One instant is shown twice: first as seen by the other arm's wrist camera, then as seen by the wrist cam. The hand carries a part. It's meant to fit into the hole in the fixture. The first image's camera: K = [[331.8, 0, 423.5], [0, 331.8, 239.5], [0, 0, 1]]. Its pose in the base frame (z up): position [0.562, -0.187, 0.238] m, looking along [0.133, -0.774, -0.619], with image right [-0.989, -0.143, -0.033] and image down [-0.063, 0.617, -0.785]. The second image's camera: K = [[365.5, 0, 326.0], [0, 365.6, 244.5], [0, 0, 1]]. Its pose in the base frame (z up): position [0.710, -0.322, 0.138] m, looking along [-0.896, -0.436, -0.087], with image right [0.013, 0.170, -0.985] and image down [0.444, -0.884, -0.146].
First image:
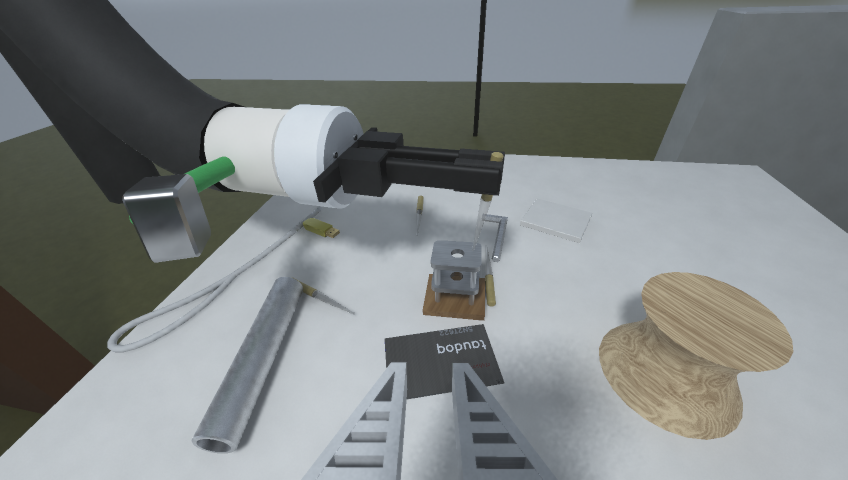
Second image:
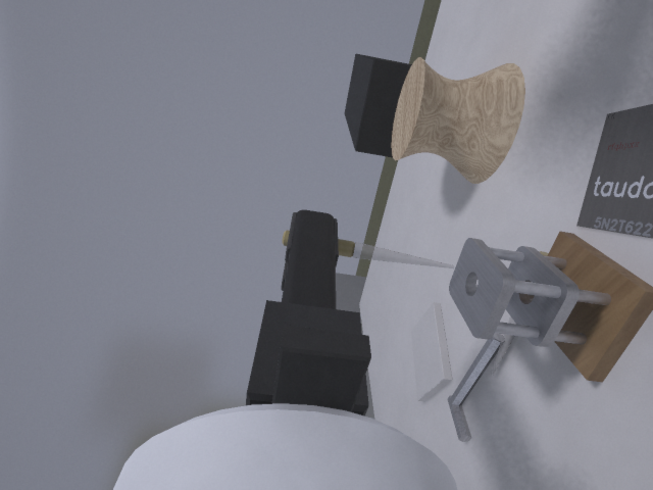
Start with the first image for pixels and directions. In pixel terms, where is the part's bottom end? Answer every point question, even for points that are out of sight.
(472, 250)
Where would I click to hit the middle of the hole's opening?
(457, 253)
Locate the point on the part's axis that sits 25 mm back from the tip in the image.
(479, 225)
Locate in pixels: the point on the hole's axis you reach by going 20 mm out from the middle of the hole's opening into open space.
(458, 234)
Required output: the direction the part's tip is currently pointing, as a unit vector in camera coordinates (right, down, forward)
[-0.11, 0.79, 0.60]
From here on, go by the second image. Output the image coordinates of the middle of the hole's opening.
(471, 284)
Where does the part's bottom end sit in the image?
(453, 267)
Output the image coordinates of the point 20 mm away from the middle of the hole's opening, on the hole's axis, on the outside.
(429, 278)
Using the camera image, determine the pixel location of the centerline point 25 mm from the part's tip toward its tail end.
(402, 258)
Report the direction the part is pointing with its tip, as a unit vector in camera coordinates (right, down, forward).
[0.98, 0.17, -0.06]
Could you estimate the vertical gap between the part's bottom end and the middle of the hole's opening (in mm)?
4.6 mm
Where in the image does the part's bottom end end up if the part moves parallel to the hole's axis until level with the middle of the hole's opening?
(462, 268)
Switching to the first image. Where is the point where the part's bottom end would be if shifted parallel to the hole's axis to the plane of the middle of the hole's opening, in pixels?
(472, 255)
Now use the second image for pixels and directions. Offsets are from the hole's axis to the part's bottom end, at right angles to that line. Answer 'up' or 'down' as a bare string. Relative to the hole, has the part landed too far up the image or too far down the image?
up
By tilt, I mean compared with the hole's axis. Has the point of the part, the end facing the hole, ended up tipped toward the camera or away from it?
Toward the camera
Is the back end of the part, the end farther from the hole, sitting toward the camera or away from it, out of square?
Away from it
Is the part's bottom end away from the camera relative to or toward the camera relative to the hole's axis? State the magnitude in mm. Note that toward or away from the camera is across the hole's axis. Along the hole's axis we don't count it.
Away, 10.5 mm
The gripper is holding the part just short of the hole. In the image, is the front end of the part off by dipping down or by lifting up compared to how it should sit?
down
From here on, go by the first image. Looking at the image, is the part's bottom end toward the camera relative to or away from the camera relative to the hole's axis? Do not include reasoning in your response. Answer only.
Toward
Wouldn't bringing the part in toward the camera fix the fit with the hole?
No
